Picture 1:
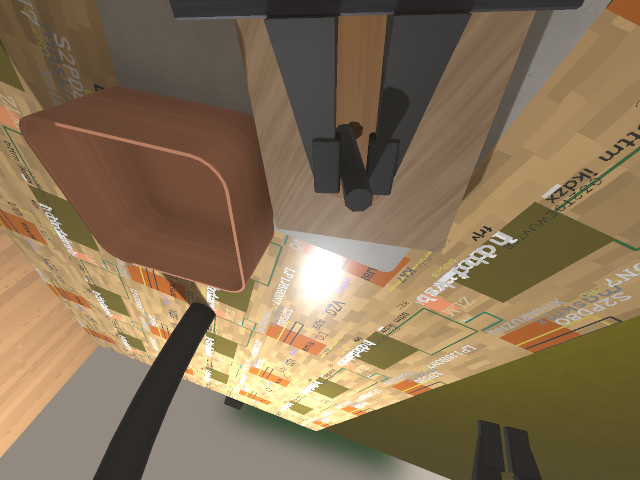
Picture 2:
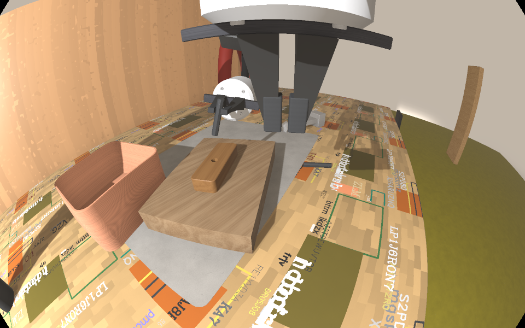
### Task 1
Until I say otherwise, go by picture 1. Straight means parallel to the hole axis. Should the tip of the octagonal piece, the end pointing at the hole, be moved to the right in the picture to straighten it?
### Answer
Yes
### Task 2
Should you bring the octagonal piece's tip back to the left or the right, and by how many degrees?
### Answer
The right, 15°
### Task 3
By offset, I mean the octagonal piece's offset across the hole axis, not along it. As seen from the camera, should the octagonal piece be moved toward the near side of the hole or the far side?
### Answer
far
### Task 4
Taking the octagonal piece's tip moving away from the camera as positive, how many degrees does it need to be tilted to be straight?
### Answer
-7°
